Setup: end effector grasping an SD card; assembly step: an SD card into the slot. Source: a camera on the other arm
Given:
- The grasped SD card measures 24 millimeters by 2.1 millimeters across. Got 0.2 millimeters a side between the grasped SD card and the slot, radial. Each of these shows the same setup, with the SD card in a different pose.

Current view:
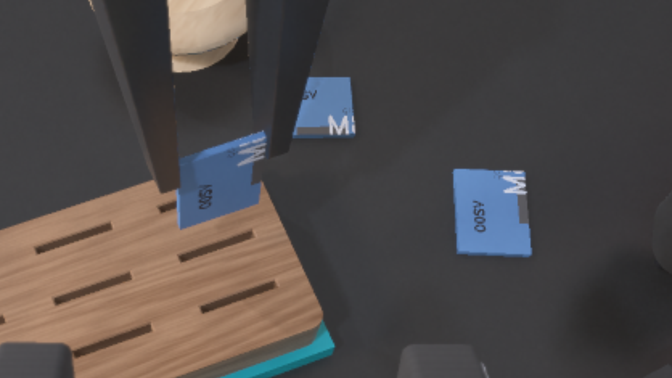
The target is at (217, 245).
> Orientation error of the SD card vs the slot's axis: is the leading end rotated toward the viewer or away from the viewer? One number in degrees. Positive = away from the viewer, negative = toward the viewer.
0

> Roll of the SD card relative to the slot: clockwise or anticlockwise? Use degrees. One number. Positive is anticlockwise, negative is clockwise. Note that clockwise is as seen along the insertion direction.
0

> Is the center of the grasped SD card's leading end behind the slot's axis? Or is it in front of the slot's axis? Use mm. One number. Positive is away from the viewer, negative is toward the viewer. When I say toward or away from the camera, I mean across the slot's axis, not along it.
0.0

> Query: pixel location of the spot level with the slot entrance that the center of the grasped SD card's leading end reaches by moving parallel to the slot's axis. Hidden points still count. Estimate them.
(217, 245)

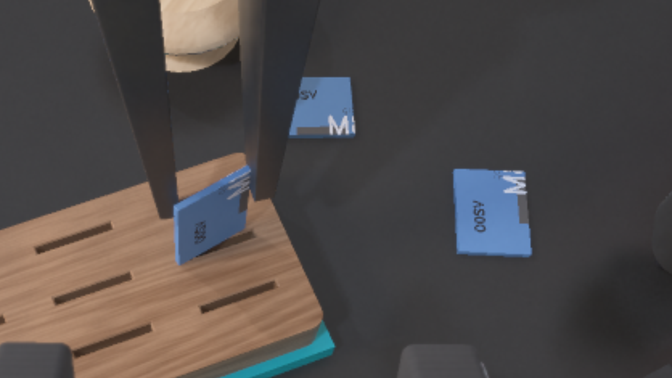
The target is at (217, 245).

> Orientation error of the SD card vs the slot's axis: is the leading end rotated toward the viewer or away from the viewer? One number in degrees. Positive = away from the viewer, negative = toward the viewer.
0

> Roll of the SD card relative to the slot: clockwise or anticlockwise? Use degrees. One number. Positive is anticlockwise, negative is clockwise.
+12

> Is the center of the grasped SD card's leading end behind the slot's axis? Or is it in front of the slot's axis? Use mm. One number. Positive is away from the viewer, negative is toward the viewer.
0.0

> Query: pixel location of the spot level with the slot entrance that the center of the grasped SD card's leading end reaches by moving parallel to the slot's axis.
(210, 245)

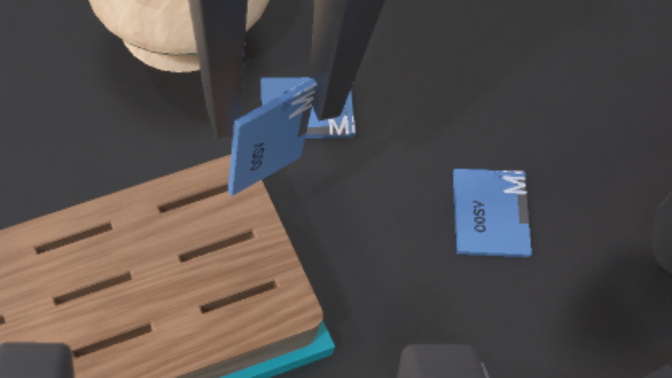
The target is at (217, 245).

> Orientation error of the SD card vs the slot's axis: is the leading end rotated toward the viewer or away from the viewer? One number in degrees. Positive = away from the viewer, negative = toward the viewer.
-1

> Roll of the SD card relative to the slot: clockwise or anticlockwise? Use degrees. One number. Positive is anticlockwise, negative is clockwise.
+13

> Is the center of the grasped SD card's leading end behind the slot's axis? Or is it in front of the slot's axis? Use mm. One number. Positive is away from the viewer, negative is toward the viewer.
+11.6

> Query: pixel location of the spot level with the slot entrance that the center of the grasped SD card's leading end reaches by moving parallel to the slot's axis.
(259, 215)
